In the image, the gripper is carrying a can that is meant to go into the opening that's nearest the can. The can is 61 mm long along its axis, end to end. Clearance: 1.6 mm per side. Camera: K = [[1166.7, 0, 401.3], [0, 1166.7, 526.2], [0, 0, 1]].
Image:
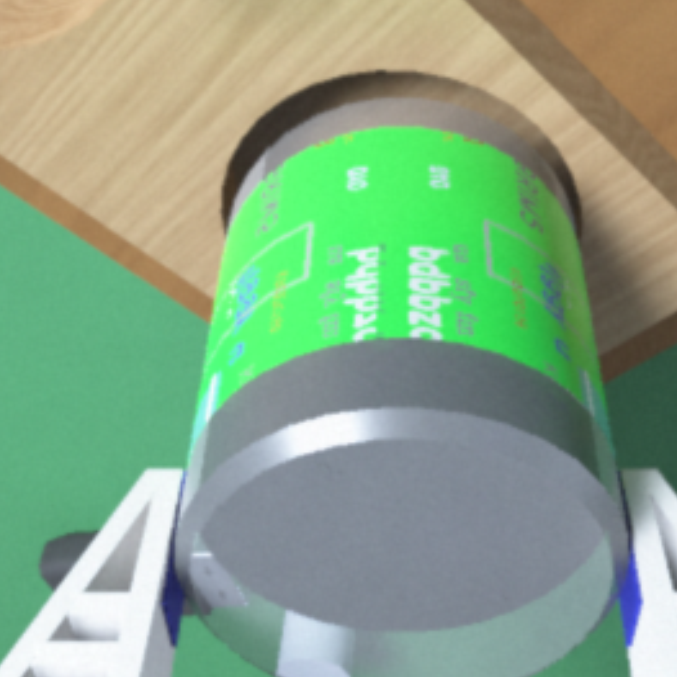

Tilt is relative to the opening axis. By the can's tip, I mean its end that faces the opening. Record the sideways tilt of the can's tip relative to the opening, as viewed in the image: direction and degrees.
Left, 3.7°
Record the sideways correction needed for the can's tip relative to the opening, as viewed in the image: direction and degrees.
Right, 3.7°
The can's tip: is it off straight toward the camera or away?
Away, by 6.9°.
